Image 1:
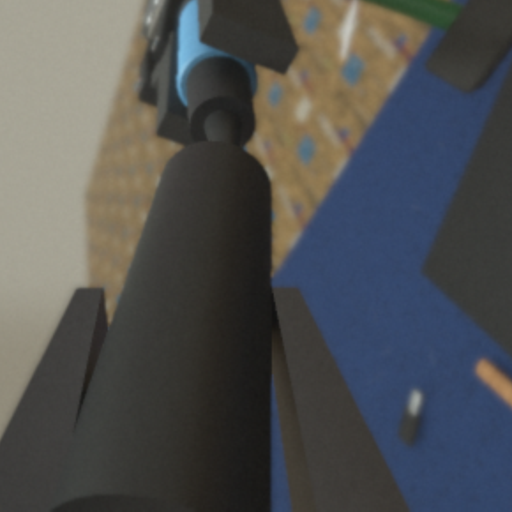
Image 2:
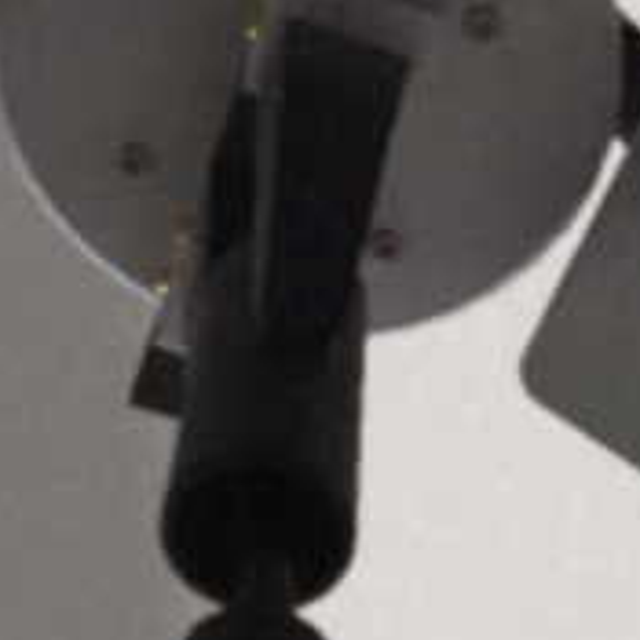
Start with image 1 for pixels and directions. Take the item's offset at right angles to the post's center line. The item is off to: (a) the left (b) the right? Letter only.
a
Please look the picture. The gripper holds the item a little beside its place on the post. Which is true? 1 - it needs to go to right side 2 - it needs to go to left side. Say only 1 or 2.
1
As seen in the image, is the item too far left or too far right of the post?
Too far left
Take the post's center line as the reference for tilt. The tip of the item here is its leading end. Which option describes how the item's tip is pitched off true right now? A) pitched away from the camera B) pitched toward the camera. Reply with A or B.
A
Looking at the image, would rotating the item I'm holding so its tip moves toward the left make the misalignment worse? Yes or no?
No
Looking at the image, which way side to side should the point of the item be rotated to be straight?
Left
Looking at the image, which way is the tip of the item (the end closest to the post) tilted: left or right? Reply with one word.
right
